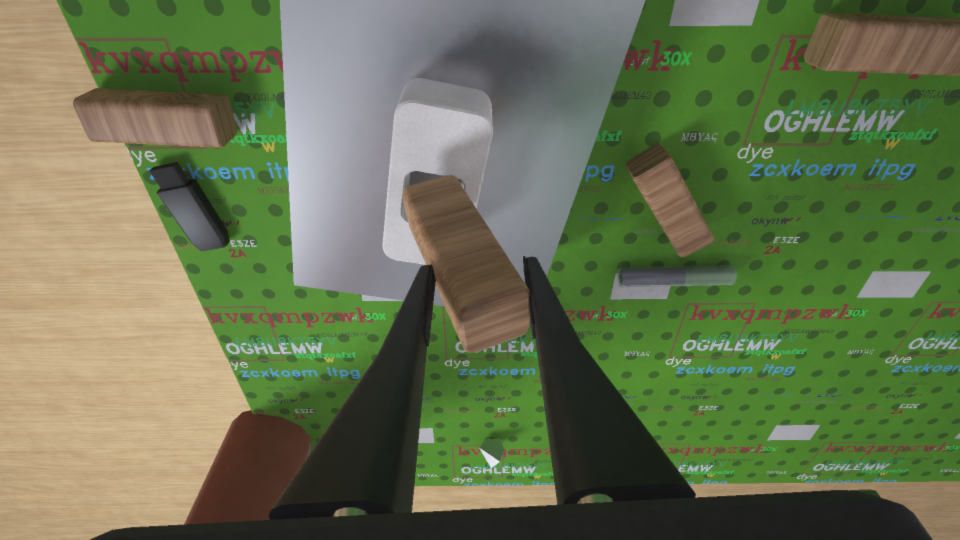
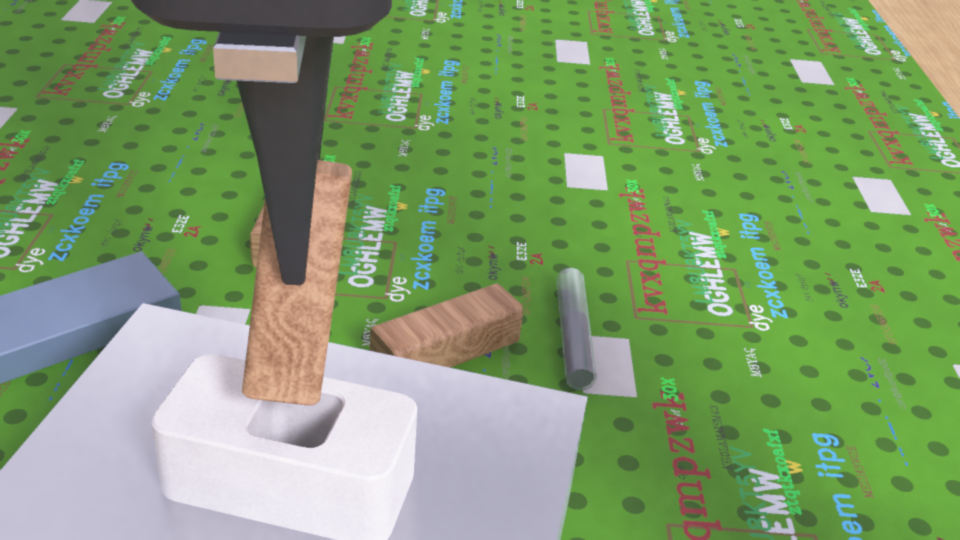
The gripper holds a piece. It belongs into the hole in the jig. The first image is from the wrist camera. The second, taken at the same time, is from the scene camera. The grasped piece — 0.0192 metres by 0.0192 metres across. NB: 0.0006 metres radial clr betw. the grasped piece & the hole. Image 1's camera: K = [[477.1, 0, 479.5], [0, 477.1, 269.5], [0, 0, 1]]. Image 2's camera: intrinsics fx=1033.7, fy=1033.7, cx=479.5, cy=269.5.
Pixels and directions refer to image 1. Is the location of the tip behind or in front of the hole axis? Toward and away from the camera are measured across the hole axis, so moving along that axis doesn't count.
In front
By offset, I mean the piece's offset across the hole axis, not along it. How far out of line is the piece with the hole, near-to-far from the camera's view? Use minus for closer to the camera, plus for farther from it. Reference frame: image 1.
-3.3 mm
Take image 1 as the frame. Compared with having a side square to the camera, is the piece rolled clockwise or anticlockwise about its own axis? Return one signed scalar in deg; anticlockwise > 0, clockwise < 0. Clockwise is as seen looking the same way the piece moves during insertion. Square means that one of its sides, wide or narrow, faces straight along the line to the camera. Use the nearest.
-15
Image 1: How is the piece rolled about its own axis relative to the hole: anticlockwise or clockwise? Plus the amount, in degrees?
16° anticlockwise
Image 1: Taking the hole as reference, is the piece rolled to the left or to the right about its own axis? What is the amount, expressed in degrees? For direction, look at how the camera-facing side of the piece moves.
16° left
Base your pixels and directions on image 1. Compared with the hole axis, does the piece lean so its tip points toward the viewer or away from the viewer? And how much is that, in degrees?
1° toward
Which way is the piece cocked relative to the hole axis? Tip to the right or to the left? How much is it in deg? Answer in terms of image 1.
21° left
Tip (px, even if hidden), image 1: (432, 203)
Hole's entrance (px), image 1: (432, 200)
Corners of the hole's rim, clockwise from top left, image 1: (406, 170), (465, 180), (455, 229), (401, 220)
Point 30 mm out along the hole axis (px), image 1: (425, 249)
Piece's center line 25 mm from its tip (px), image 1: (456, 247)
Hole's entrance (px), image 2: (295, 413)
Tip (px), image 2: (282, 388)
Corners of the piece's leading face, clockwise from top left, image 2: (251, 372), (319, 380), (316, 406), (243, 398)
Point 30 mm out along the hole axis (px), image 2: (292, 320)
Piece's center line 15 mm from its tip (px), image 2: (290, 332)
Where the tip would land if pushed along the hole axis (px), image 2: (283, 410)
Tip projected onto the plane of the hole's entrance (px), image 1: (434, 192)
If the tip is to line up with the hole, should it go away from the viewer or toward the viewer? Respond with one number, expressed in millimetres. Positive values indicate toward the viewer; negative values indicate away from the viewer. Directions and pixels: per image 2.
1.4
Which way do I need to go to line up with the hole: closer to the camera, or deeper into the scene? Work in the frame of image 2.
Closer to the camera.
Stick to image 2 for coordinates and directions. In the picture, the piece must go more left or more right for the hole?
More right
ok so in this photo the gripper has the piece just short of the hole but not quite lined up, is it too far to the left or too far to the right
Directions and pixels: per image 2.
too far to the left
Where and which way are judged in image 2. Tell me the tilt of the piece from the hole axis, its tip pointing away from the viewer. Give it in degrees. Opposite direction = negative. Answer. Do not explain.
-19
